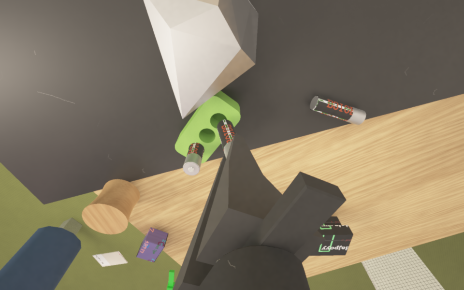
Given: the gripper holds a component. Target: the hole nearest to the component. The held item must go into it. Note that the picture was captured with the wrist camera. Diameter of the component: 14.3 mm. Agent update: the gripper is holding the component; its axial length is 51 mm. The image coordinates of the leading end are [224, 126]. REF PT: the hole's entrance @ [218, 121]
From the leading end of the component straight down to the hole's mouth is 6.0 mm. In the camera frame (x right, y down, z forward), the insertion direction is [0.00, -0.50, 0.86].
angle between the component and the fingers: 11.7°

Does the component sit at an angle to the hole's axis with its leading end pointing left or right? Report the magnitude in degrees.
left, 11.6°

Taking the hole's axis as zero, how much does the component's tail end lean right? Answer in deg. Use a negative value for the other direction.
11.6
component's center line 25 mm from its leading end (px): [230, 141]
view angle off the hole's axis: 24.2°
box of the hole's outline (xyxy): [210, 113, 227, 128]

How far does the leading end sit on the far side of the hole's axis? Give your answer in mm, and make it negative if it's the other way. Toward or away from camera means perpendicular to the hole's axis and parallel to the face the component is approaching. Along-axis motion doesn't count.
2

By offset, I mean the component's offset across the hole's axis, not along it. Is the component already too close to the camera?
No

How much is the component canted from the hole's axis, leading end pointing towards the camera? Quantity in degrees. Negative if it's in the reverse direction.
1.1

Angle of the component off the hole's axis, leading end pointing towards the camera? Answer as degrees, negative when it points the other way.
1.1
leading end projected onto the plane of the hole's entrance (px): [225, 123]
